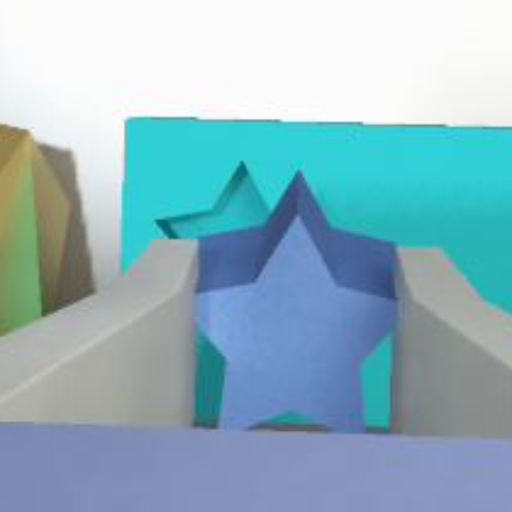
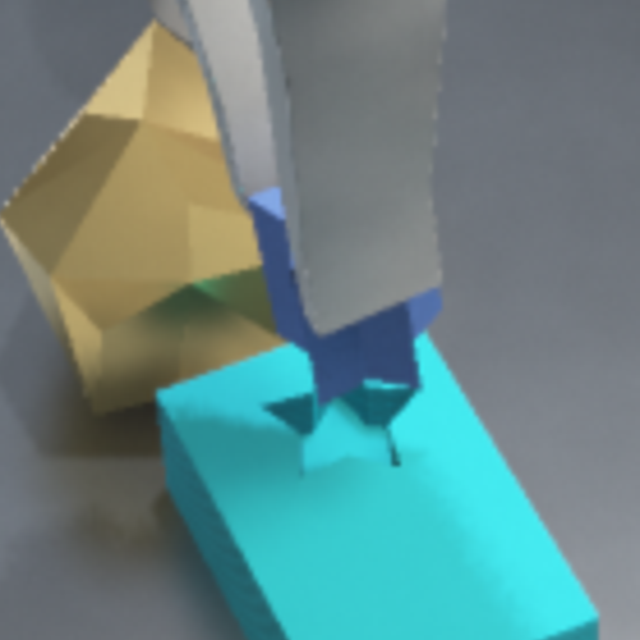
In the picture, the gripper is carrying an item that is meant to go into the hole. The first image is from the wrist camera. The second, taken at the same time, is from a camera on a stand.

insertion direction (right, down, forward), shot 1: [0.01, 0.05, 1.00]
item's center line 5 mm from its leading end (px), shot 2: (359, 325)
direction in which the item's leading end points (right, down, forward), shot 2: [0.16, 0.64, 0.75]
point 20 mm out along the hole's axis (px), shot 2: (339, 350)
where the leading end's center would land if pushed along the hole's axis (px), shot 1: (295, 248)
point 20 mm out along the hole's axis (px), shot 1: (235, 265)
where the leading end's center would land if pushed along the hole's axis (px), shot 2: (368, 453)
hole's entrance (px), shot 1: (239, 251)
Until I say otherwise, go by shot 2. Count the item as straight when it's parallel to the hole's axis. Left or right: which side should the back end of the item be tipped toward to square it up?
Right
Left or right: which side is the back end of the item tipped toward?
Left
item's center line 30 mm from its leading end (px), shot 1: (294, 322)
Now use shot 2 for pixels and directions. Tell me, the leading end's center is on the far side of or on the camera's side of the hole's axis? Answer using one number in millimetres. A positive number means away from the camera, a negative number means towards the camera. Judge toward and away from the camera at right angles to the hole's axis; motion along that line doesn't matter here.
-9
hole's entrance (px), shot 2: (343, 418)
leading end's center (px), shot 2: (363, 342)
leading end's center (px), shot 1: (295, 271)
